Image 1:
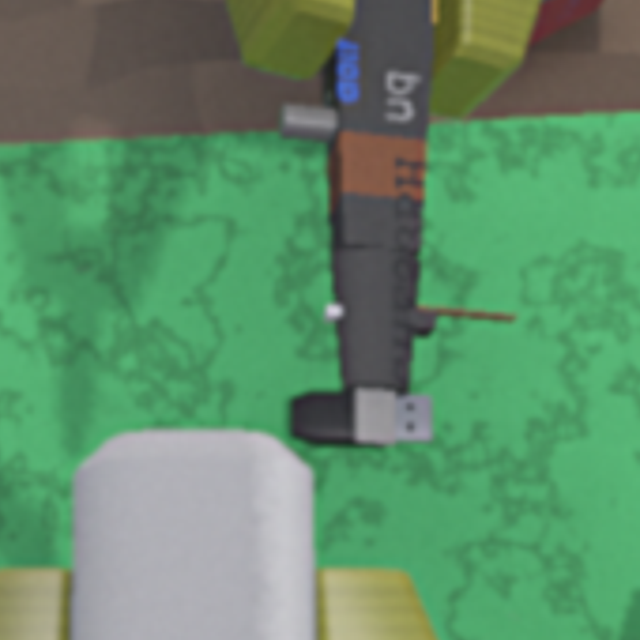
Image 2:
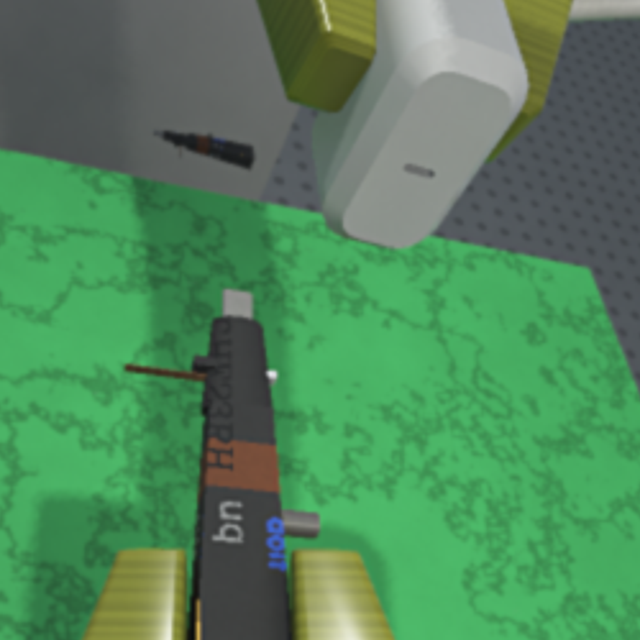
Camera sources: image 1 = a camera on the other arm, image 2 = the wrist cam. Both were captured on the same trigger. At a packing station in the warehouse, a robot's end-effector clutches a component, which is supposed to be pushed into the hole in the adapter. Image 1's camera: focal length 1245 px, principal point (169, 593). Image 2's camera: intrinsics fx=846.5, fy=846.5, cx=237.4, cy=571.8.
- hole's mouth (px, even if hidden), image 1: (192, 474)
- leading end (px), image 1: (375, 442)
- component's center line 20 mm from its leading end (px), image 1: (375, 238)
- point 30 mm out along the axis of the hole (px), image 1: (191, 99)
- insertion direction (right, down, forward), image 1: [0.00, 0.99, -0.15]
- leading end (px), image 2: (237, 292)
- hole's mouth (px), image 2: (418, 171)
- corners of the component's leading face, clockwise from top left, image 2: (223, 288), (252, 293), (251, 297), (222, 292)
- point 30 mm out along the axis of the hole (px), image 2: (464, 375)
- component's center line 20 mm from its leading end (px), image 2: (237, 431)
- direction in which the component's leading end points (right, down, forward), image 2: [0.00, -0.92, 0.38]
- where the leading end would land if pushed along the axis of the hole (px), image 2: (234, 249)
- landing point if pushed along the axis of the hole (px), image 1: (377, 522)
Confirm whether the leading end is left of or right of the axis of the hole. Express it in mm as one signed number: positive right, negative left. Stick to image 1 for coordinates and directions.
14.8
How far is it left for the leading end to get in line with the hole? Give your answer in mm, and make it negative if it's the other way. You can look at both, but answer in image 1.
14.8
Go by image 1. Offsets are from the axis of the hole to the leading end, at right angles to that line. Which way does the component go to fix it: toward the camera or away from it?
Toward the camera, 19.1 mm.
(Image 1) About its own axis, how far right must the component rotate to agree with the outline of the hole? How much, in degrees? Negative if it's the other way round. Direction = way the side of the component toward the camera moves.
-8
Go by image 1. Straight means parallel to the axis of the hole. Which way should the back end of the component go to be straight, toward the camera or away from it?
Toward the camera, by 4°.
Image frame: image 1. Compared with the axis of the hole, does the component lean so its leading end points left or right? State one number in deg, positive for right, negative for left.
-2
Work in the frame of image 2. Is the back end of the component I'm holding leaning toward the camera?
No.
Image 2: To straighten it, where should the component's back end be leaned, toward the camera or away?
It should be leaned toward the camera.
